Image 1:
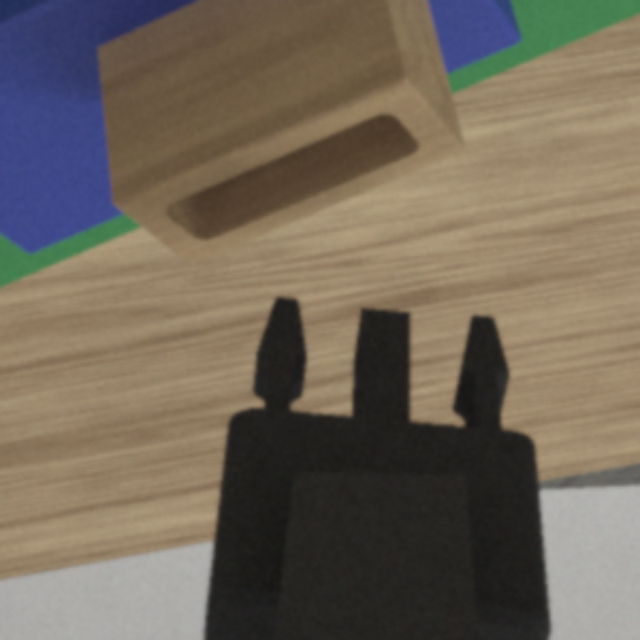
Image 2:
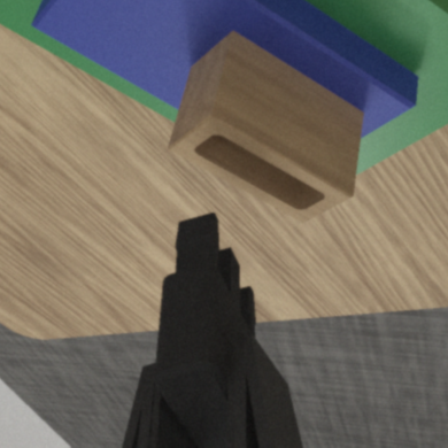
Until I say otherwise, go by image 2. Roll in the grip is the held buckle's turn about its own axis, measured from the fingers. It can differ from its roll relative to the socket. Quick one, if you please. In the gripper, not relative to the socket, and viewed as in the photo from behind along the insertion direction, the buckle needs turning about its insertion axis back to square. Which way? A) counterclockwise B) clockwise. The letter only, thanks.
A
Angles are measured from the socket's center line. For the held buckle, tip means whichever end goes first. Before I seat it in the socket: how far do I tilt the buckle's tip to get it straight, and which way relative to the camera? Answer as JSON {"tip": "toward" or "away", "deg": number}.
{"tip": "toward", "deg": 19}
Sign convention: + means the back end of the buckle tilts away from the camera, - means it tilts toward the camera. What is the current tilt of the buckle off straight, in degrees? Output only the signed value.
-19
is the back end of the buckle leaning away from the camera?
no
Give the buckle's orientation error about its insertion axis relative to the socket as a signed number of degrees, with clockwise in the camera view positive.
34°
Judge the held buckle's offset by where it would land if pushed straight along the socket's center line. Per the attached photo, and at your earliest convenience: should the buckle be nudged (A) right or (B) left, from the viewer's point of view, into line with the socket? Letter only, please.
A
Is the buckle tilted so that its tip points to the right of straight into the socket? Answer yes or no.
no
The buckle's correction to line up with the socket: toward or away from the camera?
Toward
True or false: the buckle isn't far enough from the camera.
False
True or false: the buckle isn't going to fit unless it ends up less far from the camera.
True
